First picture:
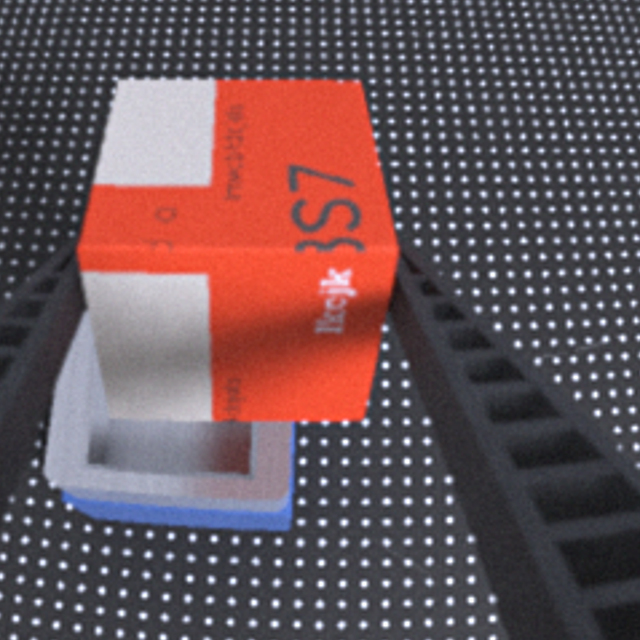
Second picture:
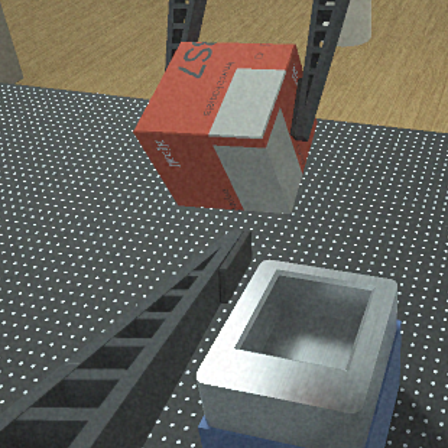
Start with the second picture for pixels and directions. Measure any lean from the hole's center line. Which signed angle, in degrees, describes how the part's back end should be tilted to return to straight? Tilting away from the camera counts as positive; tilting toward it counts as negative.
+17.6°
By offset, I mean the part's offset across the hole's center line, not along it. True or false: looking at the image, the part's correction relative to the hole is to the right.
True
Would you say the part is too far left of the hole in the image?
Yes
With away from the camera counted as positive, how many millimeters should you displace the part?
-16.3 mm
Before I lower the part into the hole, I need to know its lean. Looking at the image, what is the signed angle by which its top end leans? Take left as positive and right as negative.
9.8°
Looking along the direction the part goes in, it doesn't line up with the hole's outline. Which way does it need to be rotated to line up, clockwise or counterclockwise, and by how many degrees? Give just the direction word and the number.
clockwise 3.1
